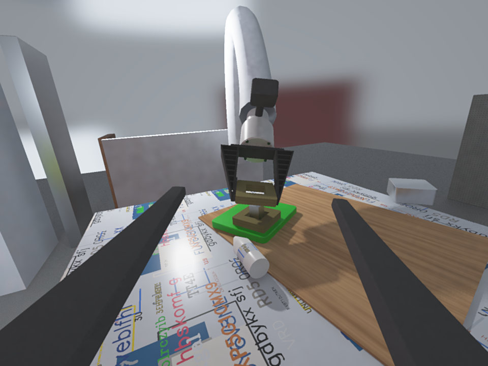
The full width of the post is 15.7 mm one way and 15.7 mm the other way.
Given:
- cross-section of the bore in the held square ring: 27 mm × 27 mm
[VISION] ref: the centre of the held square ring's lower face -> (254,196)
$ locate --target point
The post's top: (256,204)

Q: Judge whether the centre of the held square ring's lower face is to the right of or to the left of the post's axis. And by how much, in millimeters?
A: 2 mm left

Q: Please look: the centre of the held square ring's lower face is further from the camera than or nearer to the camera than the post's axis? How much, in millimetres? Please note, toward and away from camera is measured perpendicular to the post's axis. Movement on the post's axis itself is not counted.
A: Unclear from this view: probably between 11 mm nearer and 4 mm further. I'd look again from closer, or from another side.

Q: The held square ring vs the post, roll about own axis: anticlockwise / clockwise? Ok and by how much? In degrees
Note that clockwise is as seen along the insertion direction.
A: 34° anticlockwise

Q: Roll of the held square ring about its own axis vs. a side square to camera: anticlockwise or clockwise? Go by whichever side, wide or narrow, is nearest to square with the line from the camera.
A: Anticlockwise
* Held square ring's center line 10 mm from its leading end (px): (255,189)
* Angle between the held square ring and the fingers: 62°
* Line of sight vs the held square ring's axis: 63°
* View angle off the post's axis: 66°
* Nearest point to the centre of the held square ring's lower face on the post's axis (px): (256,194)
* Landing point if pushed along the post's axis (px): (255,206)
